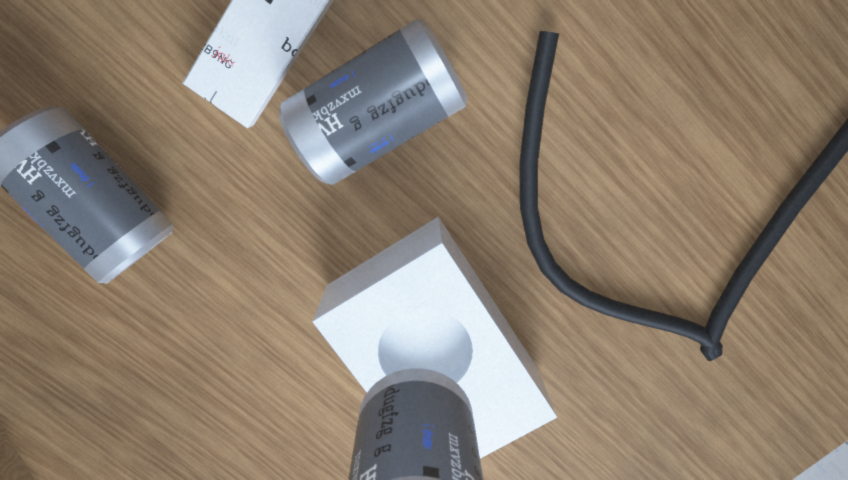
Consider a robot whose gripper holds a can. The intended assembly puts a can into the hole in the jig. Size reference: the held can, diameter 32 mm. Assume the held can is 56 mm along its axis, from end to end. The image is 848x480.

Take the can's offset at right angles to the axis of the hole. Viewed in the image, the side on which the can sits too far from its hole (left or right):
Left
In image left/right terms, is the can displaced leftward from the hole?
Yes
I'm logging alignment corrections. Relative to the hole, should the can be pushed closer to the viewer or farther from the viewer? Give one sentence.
It should be pushed farther from the viewer.
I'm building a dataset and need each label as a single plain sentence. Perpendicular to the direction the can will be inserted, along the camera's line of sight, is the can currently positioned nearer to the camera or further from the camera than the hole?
It is positioned nearer to the camera.
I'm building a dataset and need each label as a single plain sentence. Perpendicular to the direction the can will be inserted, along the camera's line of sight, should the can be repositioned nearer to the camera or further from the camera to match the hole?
It should be repositioned further from the camera.
